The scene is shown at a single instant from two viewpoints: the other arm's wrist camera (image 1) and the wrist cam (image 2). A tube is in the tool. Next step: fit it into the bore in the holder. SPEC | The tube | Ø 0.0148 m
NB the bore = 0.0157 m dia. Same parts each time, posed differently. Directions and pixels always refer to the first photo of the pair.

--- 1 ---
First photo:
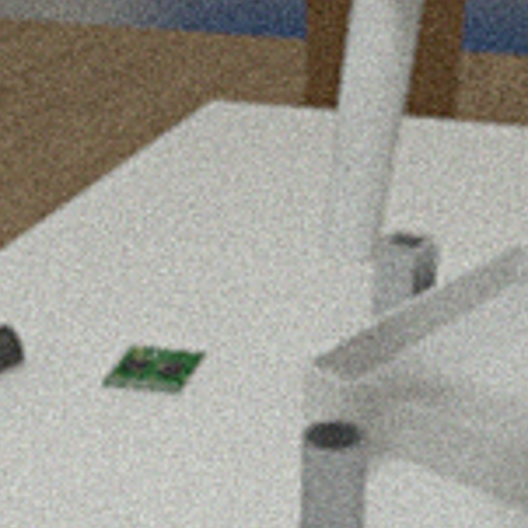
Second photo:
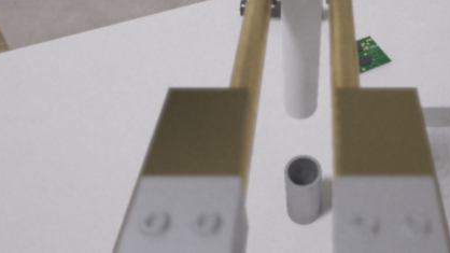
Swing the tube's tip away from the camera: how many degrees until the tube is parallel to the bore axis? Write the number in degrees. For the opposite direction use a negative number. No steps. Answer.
-2.8

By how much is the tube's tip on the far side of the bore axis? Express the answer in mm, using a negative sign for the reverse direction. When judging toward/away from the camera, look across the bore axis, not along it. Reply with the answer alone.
-1.5

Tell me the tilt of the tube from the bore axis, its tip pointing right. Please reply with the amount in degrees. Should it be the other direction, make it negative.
-6.9

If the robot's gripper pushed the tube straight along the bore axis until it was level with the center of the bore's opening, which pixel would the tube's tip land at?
(341, 438)

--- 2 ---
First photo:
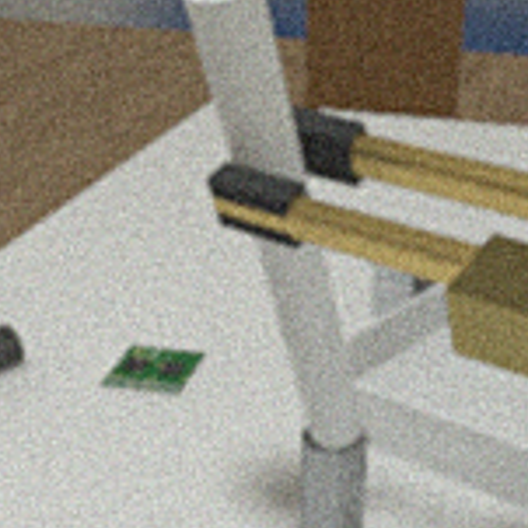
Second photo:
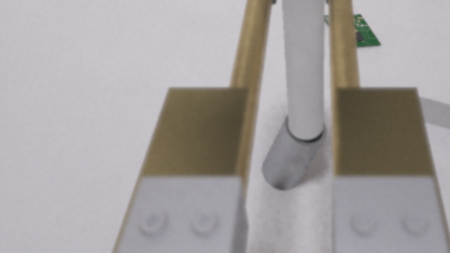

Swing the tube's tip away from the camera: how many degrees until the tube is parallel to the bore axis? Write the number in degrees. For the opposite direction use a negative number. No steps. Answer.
-17.6

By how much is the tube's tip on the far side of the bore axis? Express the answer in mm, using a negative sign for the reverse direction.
-1.8

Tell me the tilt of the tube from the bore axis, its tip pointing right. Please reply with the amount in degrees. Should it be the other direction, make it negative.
11.2

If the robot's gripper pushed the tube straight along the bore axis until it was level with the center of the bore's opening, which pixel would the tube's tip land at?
(336, 439)

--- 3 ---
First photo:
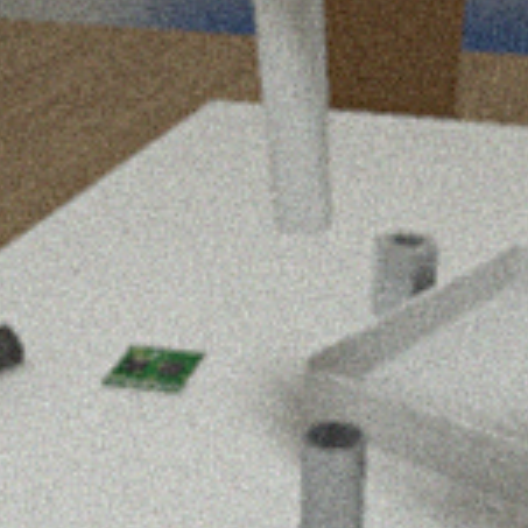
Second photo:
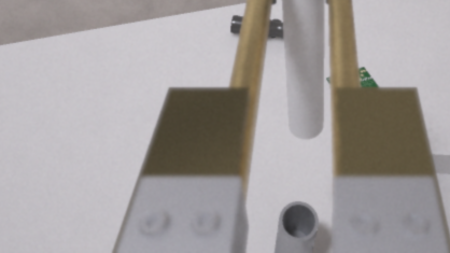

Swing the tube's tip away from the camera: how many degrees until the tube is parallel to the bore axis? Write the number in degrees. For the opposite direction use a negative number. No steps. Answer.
-5.6

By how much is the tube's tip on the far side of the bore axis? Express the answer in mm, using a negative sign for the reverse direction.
3.1

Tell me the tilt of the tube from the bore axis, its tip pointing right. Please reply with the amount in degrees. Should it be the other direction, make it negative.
4.2

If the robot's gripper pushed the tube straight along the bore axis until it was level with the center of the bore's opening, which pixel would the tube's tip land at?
(302, 429)

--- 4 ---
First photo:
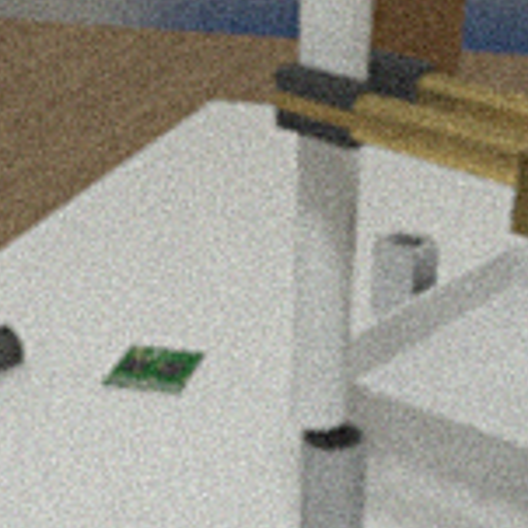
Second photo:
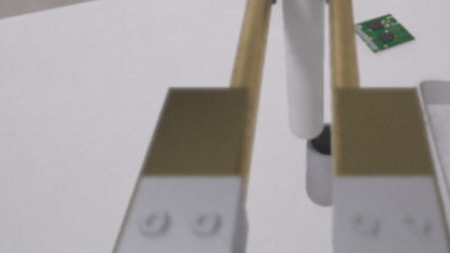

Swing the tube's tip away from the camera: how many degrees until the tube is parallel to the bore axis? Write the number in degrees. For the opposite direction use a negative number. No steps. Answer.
-3.0

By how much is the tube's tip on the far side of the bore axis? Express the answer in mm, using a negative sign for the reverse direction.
-8.8

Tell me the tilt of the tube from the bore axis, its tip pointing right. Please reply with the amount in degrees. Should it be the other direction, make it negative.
-1.4

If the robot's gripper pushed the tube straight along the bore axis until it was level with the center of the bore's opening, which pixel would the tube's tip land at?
(317, 451)
